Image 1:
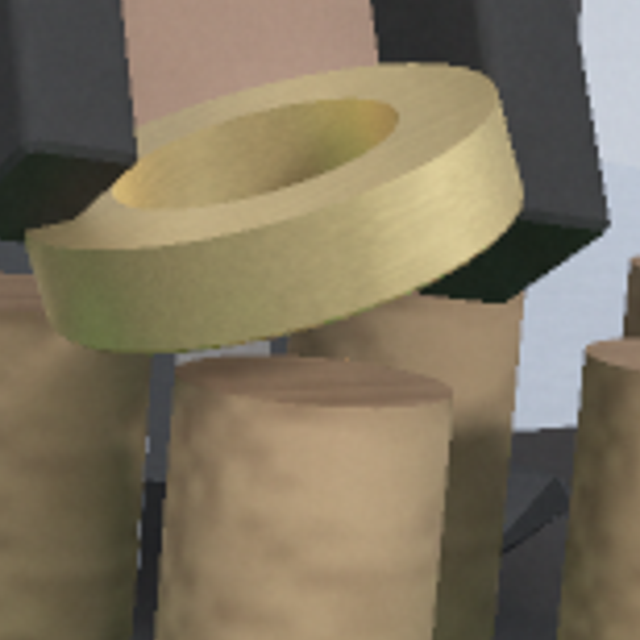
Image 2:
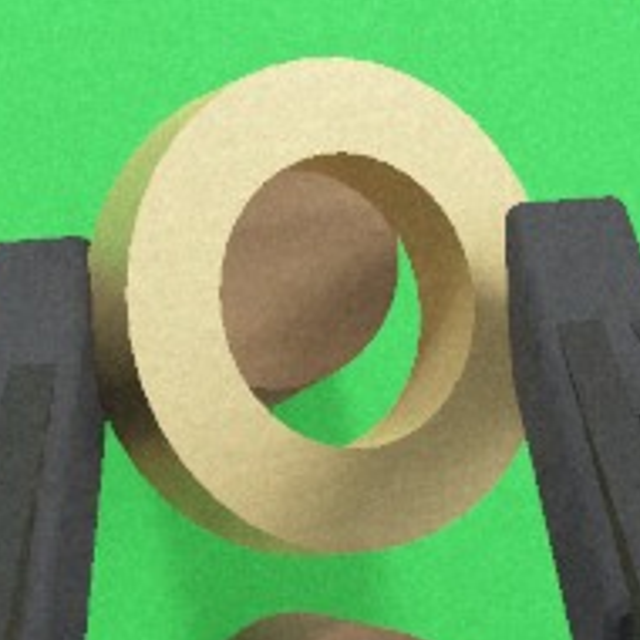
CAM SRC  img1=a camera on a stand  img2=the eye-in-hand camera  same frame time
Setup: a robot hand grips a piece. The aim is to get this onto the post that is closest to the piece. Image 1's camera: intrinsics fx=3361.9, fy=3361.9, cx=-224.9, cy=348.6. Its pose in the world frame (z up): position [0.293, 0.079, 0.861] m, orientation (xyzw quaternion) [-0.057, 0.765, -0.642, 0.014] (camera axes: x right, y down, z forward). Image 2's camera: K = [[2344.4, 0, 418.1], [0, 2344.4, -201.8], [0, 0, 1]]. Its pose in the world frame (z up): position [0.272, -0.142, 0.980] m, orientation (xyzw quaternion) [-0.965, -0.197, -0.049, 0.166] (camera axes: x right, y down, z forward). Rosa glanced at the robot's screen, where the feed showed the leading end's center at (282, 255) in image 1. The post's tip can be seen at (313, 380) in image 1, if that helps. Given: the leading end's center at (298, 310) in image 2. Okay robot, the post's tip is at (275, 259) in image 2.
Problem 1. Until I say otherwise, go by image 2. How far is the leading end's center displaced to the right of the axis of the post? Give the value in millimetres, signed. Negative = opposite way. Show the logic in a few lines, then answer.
Leading end at (298, 310), post at (275, 259)
Gap along the axis ≈ 6.9 mm
Pushed straight on, it lands at (287, 320)
Its miss has a component of 12.6 px to the right
Scale that way ≈ 15.33 px/mm
Offset = 12.6 / 15.33 = 0.8 mm
So: +0.8
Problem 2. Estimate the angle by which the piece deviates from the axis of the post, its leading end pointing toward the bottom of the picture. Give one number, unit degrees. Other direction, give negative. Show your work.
Leading end at (298, 310)
10 mm back along its center line: (378, 290)
If it were straight, that would be at (318, 293)
The difference has a component of 4.9 px toward the top of the picture
At about 17.45 px/mm, that's 4.9 / 17.45 = 0.3 mm
Its top leans asin(0.3 / 10) = 2° that way, so its leading end points toward the bottom of the picture
So: +2
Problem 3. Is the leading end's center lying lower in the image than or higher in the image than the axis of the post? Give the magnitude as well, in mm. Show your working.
Leading end at (298, 310), post at (275, 259)
Gap along the axis ≈ 6.9 mm
Pushed straight on, it lands at (287, 320)
Its miss has a component of 60.7 px toward the bottom of the picture
Scale that way ≈ 15.64 px/mm
Offset = 60.7 / 15.64 = 3.9 mm
So: 3.9 mm lower
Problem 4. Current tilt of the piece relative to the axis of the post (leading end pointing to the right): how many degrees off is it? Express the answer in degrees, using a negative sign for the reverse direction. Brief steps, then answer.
Leading end at (298, 310)
10 mm back along its center line: (378, 290)
If it were straight, that would be at (318, 293)
The difference has a component of 62.5 px to the right
At about 17.02 px/mm, that's 62.5 / 17.02 = 3.7 mm
Its top leans asin(3.7 / 10) = 22° that way, so its leading end points to the left
So: -22
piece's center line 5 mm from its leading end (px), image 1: (261, 178)
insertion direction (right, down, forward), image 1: [-0.05, 0.98, 0.18]
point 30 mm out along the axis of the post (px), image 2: (332, 193)
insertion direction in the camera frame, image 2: [-0.16, 0.30, 0.94]
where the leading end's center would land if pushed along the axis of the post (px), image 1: (273, 368)
